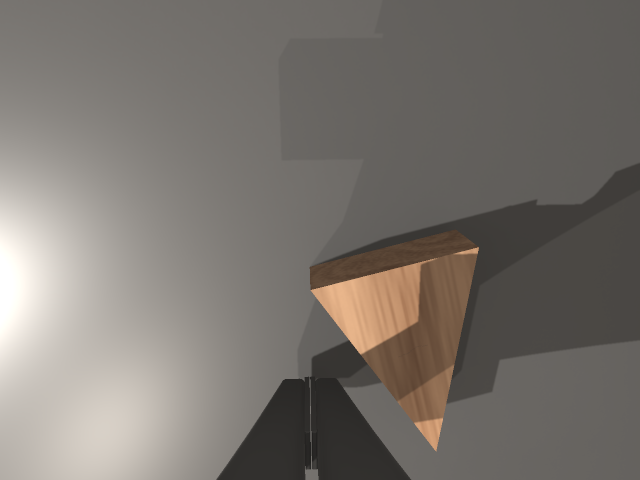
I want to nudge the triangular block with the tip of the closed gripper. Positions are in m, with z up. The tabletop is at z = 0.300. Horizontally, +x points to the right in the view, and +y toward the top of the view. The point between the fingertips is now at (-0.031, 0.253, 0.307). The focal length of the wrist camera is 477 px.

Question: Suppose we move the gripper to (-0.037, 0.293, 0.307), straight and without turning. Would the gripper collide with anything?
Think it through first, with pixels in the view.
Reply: Path of the gripper's tip: (310, 392) to (288, 270)
Height above the table: 0.007 m to 0.007 m
After 0.022 m, a finger hits the triangular block at (340, 327).
Answer: Yes
